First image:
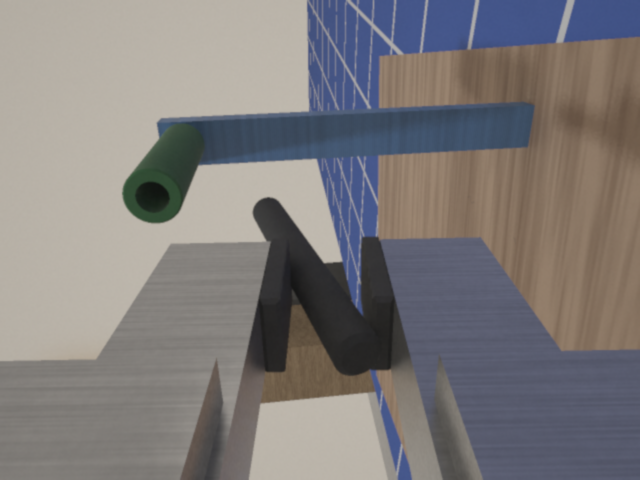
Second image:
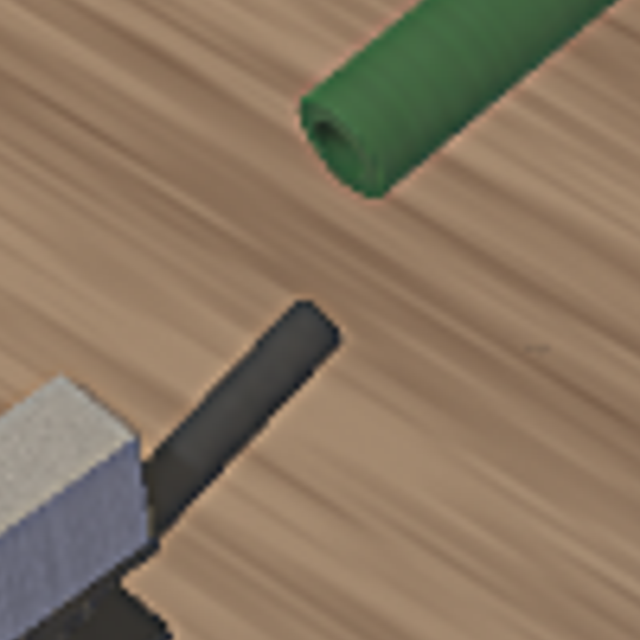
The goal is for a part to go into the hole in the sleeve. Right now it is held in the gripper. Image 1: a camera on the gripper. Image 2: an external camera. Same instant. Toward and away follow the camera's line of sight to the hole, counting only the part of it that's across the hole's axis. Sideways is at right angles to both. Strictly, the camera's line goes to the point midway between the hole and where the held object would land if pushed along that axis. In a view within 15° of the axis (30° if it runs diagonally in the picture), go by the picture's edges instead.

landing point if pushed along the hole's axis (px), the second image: (357, 288)

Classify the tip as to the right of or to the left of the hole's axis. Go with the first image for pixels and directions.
right

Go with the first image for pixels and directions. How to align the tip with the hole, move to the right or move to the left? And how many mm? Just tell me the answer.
left, 21 mm
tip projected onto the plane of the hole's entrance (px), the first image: (266, 202)
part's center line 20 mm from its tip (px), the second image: (172, 478)

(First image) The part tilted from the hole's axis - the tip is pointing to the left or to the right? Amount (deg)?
left, 11 deg

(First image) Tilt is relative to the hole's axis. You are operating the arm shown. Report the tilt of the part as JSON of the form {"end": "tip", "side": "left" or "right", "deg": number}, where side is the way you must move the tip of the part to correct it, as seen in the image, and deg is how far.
{"end": "tip", "side": "right", "deg": 11}
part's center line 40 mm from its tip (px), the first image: (340, 326)
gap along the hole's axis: 4 mm
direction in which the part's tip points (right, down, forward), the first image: [-0.32, -0.40, 0.86]
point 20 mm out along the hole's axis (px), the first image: (126, 241)
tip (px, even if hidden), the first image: (266, 210)
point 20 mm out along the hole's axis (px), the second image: (172, 287)
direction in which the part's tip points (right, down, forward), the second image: [0.67, -0.67, 0.33]
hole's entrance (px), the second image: (339, 149)
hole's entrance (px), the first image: (152, 197)

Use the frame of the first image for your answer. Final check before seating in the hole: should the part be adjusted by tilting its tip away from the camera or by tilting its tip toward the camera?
It should be adjusted by tilting its tip 4° toward the camera.

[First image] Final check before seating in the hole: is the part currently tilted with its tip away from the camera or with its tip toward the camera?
It is tilted with its tip 4° away from the camera.
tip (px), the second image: (323, 316)

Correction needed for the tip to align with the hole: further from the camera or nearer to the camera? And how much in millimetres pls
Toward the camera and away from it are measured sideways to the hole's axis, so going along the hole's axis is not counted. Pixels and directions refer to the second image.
nearer, 19 mm

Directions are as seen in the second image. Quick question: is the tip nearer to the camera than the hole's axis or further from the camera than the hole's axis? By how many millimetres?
further, 19 mm
